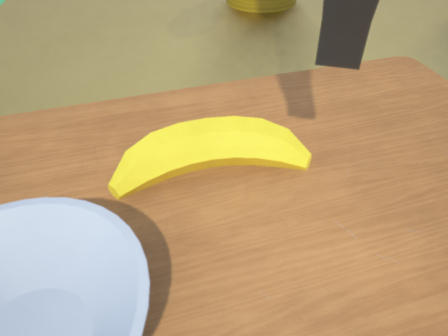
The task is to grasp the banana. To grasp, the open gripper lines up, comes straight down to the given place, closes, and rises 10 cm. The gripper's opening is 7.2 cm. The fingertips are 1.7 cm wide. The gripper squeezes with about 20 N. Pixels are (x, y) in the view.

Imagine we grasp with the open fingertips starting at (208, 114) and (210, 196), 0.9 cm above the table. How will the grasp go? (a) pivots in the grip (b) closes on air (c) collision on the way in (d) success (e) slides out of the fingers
d
